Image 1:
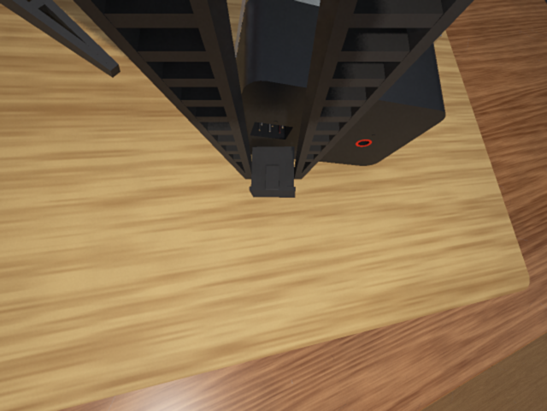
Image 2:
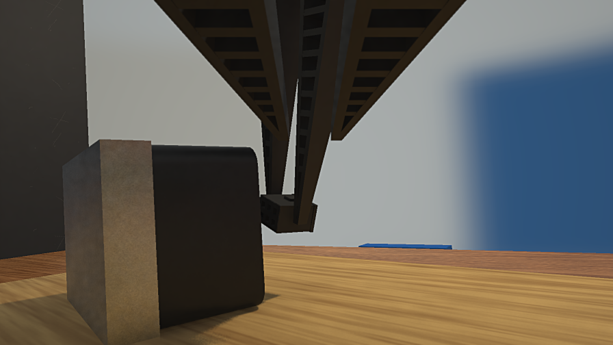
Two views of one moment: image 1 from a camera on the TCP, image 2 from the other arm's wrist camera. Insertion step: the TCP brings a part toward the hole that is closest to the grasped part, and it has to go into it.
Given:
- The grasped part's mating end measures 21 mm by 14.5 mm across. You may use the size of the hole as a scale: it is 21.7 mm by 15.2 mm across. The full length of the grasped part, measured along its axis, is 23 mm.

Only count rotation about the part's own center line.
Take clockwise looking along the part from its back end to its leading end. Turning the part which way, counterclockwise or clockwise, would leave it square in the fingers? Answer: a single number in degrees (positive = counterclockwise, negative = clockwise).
-3.5
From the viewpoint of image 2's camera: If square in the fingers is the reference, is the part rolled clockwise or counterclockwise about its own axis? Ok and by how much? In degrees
3.5 deg clockwise
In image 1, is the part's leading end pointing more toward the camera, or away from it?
away
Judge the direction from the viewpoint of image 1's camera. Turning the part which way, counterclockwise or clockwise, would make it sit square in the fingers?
clockwise
